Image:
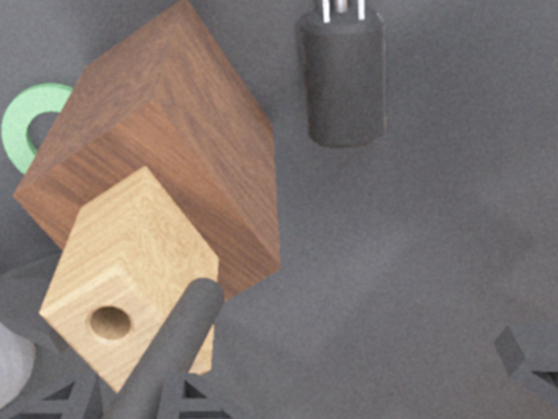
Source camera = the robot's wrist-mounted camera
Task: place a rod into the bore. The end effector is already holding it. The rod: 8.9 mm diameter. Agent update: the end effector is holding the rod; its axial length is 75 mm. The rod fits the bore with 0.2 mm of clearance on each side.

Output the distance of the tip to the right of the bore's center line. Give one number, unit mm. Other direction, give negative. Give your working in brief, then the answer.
Tip at (204, 296), bore at (110, 325)
Gap along the axis ≈ 2.1 mm
Pushed straight in, it lands at (205, 291)
Its miss has a component of 87.6 px right
Scale that way ≈ 4.51 px/mm
Offset = 87.6 / 4.51 = 19.4 mm
So: 19.4
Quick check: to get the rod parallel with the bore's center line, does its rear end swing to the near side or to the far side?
Far side
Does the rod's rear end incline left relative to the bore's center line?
Yes
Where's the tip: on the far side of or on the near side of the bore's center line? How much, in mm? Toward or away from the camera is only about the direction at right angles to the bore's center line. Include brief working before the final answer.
Tip at (204, 296), bore at (110, 325)
Gap along the axis ≈ 2.1 mm
Pushed straight in, it lands at (205, 291)
Its miss has a component of 50.2 px to the near side
Scale that way ≈ 3.76 px/mm
Offset = 50.2 / 3.76 = 13.4 mm
So: 13.4 mm to the near side
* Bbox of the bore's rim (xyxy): [89, 308, 130, 342]
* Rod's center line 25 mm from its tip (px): (178, 342)
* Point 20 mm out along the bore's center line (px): (96, 377)
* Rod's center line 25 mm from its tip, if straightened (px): (198, 361)
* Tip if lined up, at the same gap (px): (108, 330)
